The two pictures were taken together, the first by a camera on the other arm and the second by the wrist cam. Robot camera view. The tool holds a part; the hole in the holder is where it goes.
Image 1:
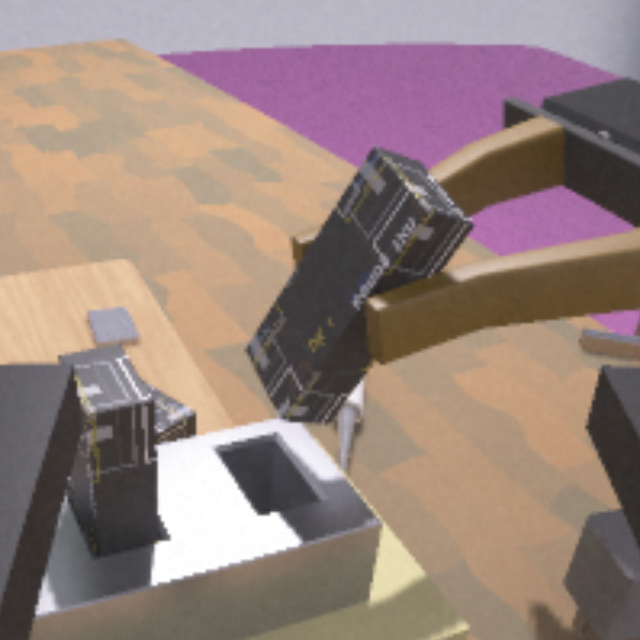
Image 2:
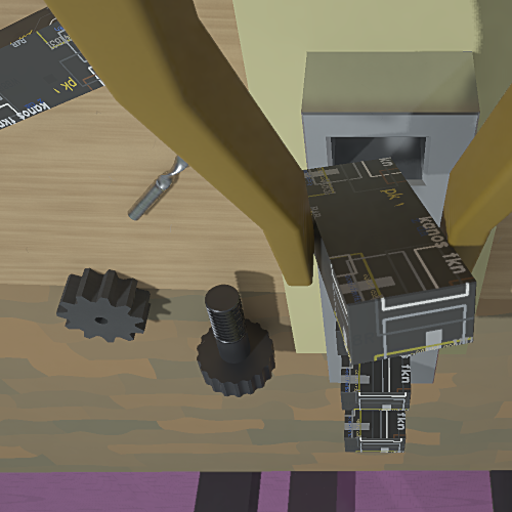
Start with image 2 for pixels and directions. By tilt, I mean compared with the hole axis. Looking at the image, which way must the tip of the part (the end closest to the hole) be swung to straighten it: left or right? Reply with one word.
right
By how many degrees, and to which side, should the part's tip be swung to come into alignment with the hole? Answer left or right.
13 degrees, right
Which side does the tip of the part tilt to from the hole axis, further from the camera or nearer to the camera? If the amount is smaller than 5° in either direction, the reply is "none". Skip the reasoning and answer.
Further
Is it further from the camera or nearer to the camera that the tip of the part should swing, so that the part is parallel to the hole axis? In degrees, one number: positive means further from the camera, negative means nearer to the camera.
-21
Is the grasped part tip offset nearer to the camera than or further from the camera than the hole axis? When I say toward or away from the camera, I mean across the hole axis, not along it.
Nearer
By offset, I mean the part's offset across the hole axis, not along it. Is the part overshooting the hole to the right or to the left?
left
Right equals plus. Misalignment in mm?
-10.0 mm
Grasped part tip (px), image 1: [285, 387]
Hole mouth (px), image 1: [268, 471]
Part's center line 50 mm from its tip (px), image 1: [378, 251]
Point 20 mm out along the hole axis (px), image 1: [272, 414]
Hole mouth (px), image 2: [378, 162]
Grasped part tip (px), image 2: [345, 189]
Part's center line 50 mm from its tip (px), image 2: [387, 273]
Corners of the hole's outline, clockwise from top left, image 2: [330, 140], [426, 140], [422, 182], [333, 182]
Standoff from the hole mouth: 2.09 cm
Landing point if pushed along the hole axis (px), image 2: [347, 141]
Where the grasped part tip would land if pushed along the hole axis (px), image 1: [281, 446]
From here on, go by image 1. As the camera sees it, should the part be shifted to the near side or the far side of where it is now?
the near side
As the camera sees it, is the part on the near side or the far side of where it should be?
the far side
